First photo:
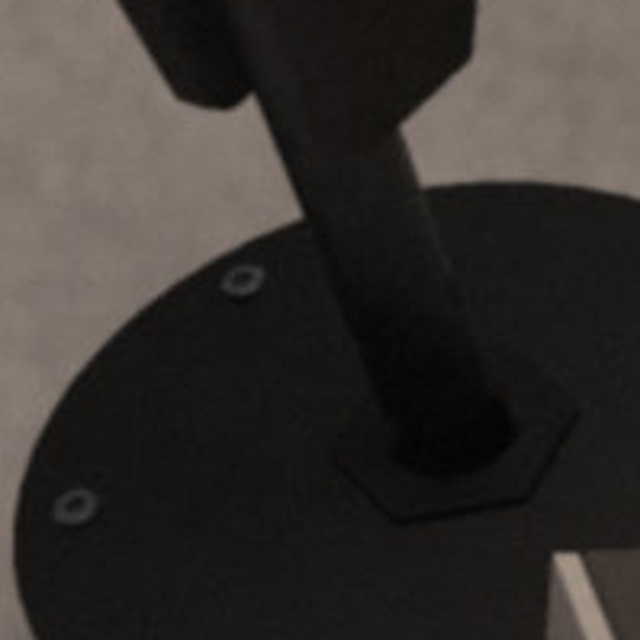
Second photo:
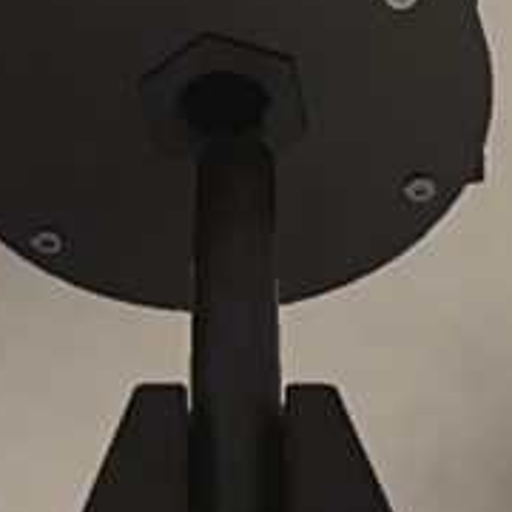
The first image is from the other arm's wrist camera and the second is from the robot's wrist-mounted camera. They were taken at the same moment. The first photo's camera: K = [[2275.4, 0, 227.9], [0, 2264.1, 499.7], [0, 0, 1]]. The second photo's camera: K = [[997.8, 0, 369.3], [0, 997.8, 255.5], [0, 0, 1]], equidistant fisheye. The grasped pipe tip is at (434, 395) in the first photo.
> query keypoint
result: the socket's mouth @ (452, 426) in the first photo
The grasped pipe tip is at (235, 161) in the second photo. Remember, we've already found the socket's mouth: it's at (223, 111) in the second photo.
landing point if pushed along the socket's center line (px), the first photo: (449, 450)
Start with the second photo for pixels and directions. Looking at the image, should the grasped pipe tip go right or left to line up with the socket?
left
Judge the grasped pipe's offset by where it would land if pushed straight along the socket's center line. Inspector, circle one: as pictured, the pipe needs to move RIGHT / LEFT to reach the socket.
Left
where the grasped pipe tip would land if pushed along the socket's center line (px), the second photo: (236, 126)
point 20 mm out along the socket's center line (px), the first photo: (414, 285)
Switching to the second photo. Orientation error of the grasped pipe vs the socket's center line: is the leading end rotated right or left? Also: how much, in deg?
0.3° left
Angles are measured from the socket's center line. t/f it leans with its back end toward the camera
false
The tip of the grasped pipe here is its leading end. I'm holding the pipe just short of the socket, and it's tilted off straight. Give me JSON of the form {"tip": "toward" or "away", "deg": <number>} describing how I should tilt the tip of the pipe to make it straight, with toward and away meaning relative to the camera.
{"tip": "away", "deg": 5.1}
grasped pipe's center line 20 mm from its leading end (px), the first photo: (384, 259)
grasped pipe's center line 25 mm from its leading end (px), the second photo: (235, 303)
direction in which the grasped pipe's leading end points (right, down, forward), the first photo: [0.31, 0.61, 0.73]
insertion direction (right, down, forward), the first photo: [0.25, 0.68, 0.69]
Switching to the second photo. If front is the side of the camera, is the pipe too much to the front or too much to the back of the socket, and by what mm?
Too much to the back, 3 mm.
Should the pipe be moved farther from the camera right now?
No
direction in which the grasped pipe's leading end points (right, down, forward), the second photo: [-0.08, -0.78, 0.62]
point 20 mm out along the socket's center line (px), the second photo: (220, 204)
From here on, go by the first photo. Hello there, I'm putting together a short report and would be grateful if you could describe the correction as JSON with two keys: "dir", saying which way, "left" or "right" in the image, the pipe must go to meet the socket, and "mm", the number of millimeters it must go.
{"dir": "right", "mm": 1}
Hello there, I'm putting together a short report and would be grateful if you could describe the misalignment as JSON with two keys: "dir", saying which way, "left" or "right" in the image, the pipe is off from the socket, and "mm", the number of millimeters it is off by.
{"dir": "left", "mm": 1}
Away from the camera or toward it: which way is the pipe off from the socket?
toward
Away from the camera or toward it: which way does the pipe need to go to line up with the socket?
away
